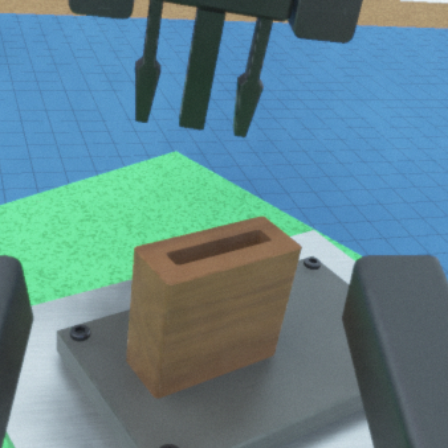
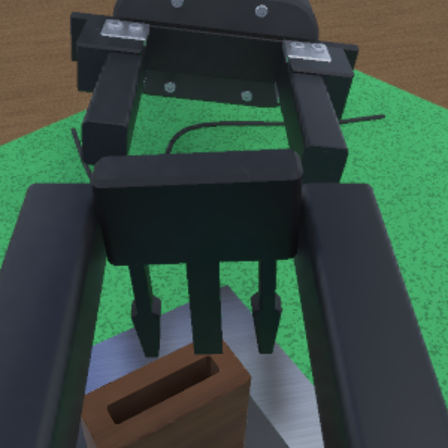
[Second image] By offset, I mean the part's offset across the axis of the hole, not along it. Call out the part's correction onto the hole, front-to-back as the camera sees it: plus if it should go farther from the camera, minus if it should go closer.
+9 mm
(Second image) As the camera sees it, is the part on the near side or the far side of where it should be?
the near side
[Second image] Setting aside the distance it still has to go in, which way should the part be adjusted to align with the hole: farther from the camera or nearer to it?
Farther
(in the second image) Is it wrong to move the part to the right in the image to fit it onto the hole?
Yes
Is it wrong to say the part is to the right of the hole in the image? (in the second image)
No
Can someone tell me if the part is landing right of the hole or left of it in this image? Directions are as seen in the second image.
It's landing right of it.
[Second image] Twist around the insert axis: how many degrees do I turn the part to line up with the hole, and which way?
31°, counterclockwise
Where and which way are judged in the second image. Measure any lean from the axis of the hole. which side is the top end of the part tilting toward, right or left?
left
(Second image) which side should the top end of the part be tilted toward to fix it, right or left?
right
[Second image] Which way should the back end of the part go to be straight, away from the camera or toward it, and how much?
Toward the camera, 2 degrees.
